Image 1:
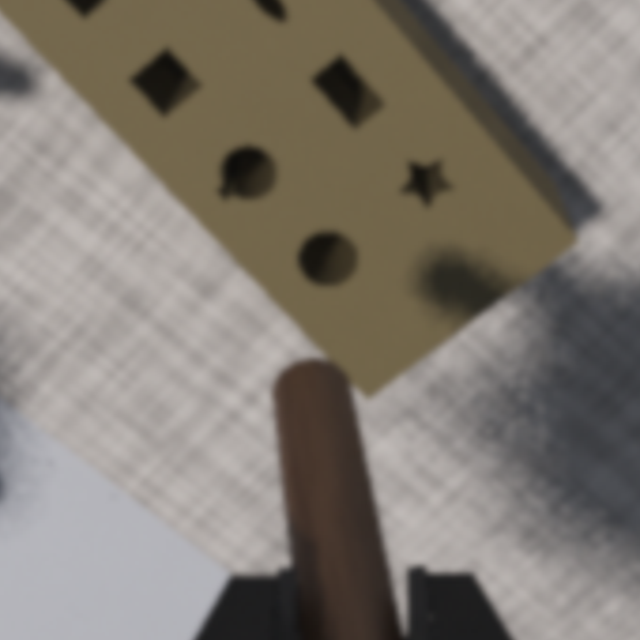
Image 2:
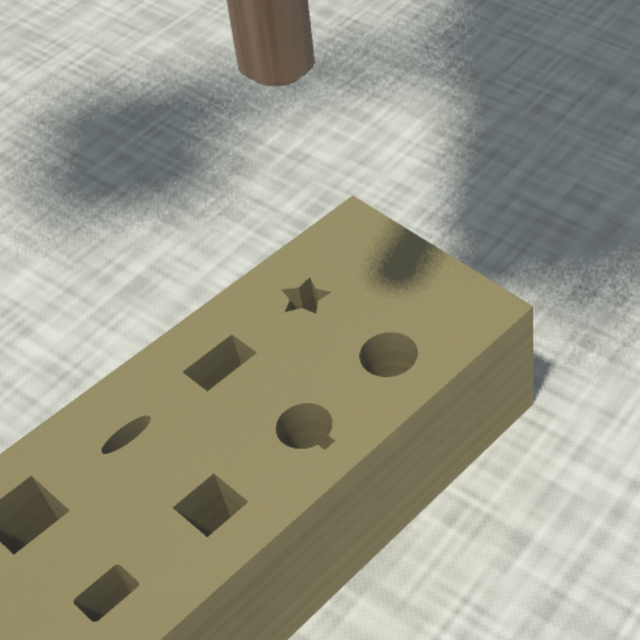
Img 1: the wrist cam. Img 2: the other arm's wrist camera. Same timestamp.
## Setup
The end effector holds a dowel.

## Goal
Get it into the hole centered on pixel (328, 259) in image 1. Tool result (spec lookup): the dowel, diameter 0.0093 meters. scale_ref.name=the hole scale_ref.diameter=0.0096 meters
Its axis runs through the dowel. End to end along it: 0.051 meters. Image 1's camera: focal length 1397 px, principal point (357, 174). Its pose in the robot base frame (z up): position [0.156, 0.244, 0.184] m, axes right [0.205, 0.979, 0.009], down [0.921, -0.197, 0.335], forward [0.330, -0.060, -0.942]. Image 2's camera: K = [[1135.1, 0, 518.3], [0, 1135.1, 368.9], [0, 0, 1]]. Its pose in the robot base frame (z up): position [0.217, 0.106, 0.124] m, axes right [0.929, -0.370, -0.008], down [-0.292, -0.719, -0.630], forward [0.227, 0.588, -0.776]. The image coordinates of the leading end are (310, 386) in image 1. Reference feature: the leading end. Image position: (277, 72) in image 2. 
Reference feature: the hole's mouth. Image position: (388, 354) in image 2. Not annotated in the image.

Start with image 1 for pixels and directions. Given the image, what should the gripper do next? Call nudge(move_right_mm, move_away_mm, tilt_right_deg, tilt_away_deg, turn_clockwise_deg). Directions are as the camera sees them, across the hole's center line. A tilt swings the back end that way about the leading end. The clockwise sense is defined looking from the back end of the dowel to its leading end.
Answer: nudge(1.7, 8.1, -6, -3, 0)
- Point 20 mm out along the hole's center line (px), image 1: (326, 313)
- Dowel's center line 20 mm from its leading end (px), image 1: (327, 488)
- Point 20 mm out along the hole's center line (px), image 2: (375, 268)
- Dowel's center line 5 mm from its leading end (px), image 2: (272, 34)
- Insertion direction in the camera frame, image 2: [0.01, 0.63, 0.78]
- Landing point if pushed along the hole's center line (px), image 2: (338, 367)
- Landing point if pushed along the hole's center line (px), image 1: (318, 210)
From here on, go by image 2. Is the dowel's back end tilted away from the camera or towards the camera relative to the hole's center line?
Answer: Away
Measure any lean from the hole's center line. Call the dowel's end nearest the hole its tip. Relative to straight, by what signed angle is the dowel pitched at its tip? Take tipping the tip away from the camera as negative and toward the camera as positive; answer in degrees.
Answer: +6°
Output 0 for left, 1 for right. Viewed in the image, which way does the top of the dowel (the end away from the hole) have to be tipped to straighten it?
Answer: 0
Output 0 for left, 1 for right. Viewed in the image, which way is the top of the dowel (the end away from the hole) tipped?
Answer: 1
